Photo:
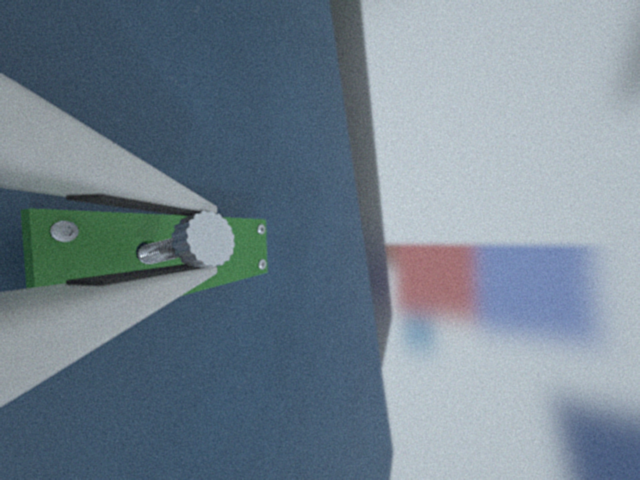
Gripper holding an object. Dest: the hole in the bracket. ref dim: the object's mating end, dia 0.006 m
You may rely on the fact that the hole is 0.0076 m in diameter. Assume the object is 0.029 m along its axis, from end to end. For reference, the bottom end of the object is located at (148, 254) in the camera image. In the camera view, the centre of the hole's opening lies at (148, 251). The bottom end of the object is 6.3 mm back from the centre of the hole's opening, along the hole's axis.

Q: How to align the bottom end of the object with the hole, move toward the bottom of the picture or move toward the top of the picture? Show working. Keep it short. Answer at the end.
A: Tip at (148, 254), hole at (148, 251)
Gap along the axis ≈ 6.3 mm
Pushed straight in, it lands at (136, 254)
Its miss has a component of 3.0 px toward the bottom of the picture
Scale that way ≈ 3.08 px/mm
Offset = 3.0 / 3.08 = 1.0 mm
Final answer: Up
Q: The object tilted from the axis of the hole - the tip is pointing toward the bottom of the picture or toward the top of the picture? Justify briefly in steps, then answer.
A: Tip at (148, 254)
20 mm back along its center line: (190, 244)
If it were straight, that would be at (191, 256)
The difference has a component of 12.6 px toward the top of the picture
At about 3.69 px/mm, that's 12.6 / 3.69 = 3.4 mm
Its tail end leans asin(3.4 / 20) = 10° that way, so its tip points toward the bottom of the picture
Final answer: Down
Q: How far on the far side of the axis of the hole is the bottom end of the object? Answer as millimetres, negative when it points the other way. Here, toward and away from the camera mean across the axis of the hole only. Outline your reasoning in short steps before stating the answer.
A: Tip at (148, 254), hole at (148, 251)
Gap along the axis ≈ 6.3 mm
Pushed straight in, it lands at (136, 254)
Its miss has a component of 11.5 px to the near side
Scale that way ≈ 3.38 px/mm
Offset = 11.5 / 3.38 = 3.4 mm
Final answer: -3.4
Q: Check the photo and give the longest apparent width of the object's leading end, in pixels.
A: 20
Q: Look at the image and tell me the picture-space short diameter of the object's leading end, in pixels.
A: 18
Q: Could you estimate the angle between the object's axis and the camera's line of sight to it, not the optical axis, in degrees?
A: 29
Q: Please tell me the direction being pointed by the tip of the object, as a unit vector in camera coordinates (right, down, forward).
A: [-0.89, 0.17, 0.43]
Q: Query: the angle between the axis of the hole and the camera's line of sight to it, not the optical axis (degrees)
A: 28
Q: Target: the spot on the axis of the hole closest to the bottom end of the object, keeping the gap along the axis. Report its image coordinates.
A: (159, 252)
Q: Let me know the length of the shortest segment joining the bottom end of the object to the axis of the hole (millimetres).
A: 3.5
